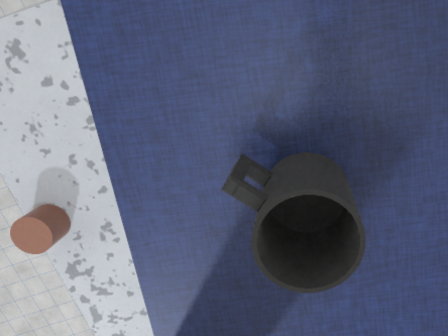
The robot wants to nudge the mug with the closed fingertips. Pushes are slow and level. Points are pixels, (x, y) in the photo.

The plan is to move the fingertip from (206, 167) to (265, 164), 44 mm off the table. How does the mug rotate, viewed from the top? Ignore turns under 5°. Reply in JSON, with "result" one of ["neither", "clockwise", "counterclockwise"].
{"result": "clockwise"}
